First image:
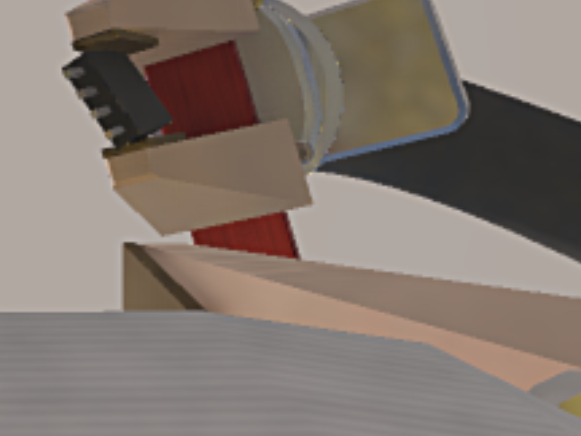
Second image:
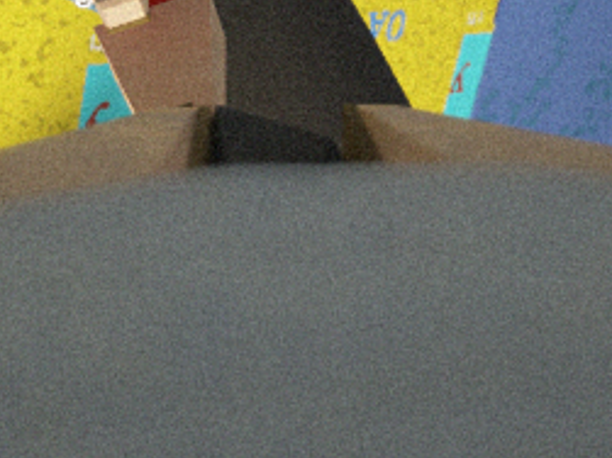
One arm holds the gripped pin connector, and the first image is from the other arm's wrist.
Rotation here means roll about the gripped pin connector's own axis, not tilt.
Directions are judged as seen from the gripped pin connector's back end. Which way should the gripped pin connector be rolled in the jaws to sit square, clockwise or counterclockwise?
counterclockwise
